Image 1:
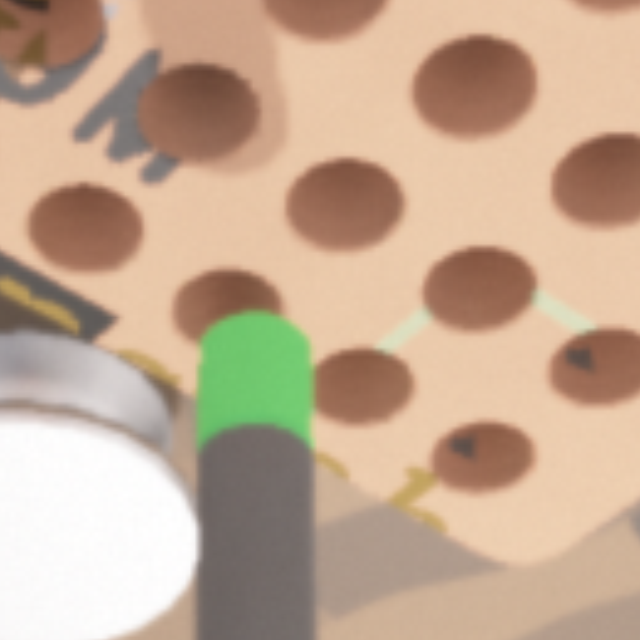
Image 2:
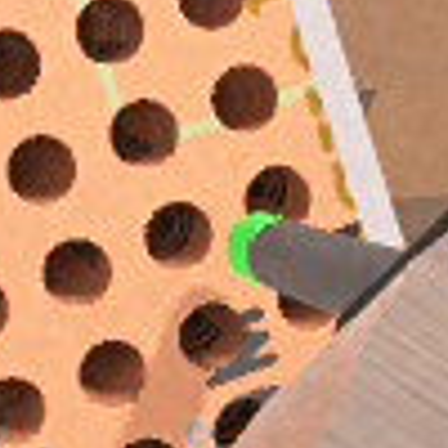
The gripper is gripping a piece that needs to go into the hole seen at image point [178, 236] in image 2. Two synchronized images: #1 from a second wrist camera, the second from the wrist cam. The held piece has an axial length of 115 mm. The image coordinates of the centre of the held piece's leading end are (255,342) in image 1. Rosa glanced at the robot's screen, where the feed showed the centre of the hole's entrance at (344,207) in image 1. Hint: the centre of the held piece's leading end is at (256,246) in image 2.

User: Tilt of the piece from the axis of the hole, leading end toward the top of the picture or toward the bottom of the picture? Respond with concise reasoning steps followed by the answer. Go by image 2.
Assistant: Leading end at (256,246)
30 mm back along its center line: (330,271)
If it were straight, that would be at (323,281)
The difference has a component of 10.5 px toward the top of the picture
At about 8.88 px/mm, that's 10.5 / 8.88 = 1.2 mm
Its rear end leans asin(1.2 / 30) = 2° that way, so its leading end points toward the bottom of the picture
=> Down
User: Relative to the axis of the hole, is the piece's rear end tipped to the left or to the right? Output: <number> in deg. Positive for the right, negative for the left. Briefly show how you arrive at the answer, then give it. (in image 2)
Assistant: Leading end at (256,246)
30 mm back along its center line: (330,271)
If it were straight, that would be at (323,281)
The difference has a component of 7.3 px to the right
At about 8.65 px/mm, that's 7.3 / 8.65 = 0.8 mm
Its rear end leans asin(0.8 / 30) = 2° that way, so its leading end points to the left
=> 2
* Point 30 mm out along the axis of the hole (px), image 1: (354,504)
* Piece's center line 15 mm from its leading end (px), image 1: (255,498)
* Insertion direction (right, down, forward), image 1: [0.03, -0.85, 0.53]
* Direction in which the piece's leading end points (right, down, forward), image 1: [0.03, -0.87, 0.49]
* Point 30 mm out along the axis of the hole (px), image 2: (231,269)
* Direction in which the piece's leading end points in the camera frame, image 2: [-0.35, 0.04, 0.94]
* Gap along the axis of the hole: 10.2 mm
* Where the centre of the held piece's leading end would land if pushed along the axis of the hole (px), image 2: (237,236)
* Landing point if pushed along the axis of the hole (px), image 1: (254,248)
